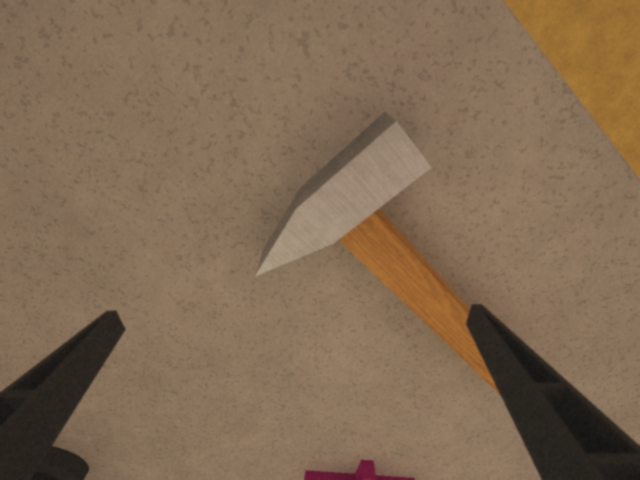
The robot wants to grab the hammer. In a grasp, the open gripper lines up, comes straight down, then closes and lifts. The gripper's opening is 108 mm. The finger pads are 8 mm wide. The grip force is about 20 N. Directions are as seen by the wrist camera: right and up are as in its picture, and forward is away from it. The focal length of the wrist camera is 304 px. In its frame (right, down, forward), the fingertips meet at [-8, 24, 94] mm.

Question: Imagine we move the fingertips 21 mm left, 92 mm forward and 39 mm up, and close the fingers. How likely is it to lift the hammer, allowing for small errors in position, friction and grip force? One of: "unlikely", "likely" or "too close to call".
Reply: unlikely

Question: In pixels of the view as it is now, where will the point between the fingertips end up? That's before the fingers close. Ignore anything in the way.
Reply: [271, 215]
